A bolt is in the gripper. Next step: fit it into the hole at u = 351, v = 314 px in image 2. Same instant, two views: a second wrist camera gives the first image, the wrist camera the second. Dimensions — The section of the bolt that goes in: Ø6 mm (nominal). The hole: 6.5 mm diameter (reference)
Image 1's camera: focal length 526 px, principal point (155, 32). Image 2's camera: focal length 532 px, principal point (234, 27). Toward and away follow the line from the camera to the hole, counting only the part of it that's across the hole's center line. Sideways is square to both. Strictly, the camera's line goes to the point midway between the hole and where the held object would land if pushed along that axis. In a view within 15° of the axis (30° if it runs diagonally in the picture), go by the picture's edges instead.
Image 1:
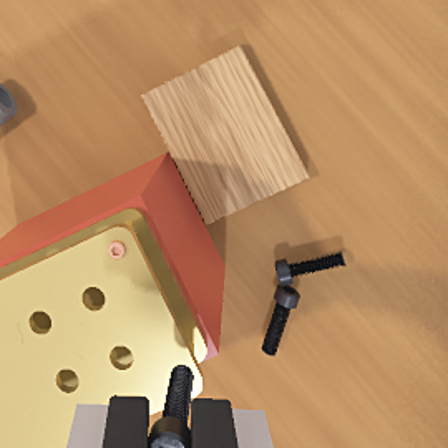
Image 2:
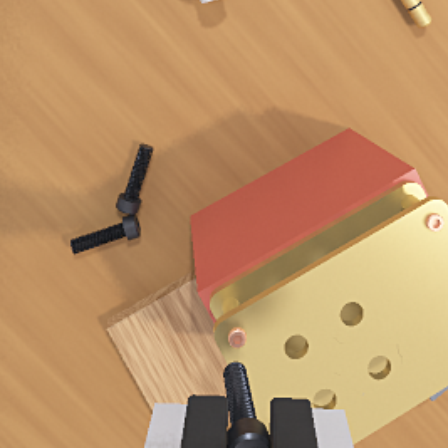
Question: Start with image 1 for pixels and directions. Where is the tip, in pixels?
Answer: (182, 375)
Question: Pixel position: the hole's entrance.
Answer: (67, 380)
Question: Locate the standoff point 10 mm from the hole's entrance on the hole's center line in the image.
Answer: (54, 406)
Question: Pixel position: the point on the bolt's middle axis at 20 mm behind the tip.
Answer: (171, 435)
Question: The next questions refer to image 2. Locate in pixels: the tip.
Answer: (234, 372)
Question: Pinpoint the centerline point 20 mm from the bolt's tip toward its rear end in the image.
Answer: (246, 435)
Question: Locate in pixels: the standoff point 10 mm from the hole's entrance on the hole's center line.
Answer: (365, 336)
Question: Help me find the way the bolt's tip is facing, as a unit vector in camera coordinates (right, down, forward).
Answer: [-0.12, -0.02, 0.99]
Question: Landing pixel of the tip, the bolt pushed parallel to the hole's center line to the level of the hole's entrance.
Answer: (231, 356)
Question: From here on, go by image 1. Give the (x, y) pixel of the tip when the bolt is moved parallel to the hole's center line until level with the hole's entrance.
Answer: (185, 360)
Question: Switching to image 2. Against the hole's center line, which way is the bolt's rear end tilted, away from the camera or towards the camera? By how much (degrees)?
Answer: 0 deg
